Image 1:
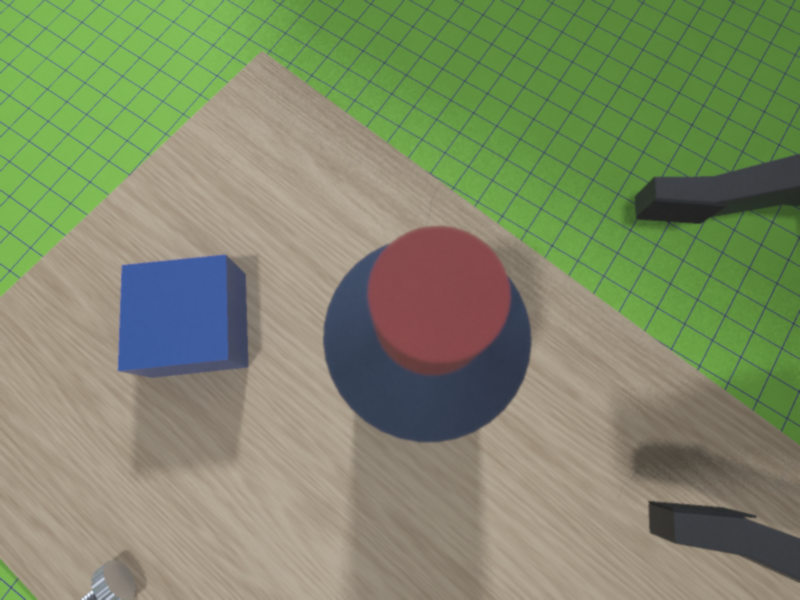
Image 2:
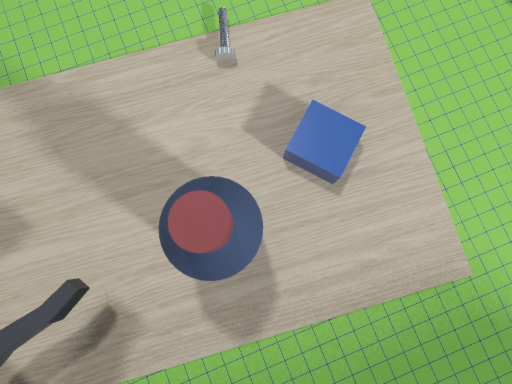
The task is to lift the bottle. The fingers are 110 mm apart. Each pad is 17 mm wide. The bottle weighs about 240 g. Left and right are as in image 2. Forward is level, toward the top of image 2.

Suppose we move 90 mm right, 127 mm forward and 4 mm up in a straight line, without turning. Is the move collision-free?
No
